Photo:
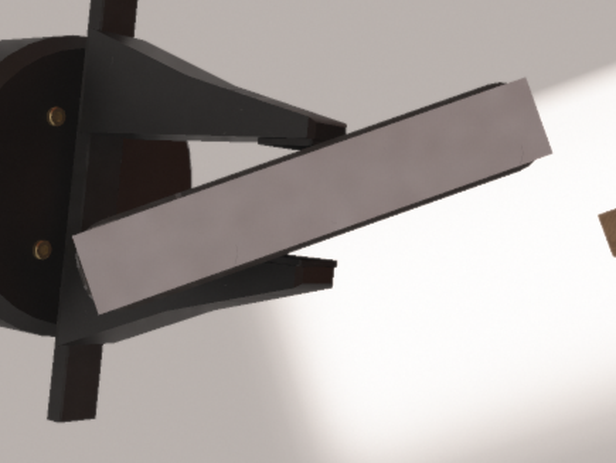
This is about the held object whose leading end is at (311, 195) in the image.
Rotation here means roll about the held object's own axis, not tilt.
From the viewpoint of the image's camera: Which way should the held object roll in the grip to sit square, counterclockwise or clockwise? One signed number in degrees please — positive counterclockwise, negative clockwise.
-24
